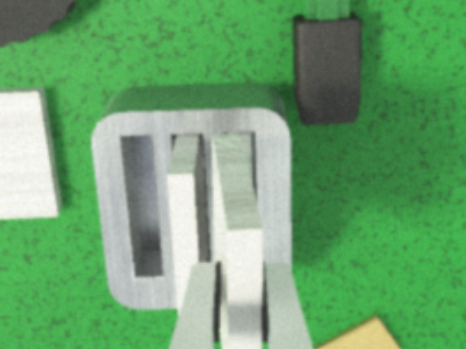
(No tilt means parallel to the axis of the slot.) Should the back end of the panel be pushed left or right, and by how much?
Left, 6°
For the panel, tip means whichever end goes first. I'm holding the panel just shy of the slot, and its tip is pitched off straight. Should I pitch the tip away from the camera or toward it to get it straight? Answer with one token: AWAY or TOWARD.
AWAY
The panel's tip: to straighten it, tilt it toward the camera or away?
Away, by 3°.
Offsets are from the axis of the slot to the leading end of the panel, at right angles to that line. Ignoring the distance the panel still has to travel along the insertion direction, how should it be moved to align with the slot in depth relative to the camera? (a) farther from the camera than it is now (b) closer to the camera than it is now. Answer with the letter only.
a
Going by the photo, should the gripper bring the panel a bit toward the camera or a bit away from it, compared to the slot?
A bit away from the camera, 17 mm.
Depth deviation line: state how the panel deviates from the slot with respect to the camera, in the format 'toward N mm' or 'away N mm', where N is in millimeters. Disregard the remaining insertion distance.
toward 17 mm
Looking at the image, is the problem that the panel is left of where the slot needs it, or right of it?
It's right of it.
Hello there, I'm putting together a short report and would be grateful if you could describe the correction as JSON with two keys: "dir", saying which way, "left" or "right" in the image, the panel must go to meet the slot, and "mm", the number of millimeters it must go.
{"dir": "left", "mm": 21}
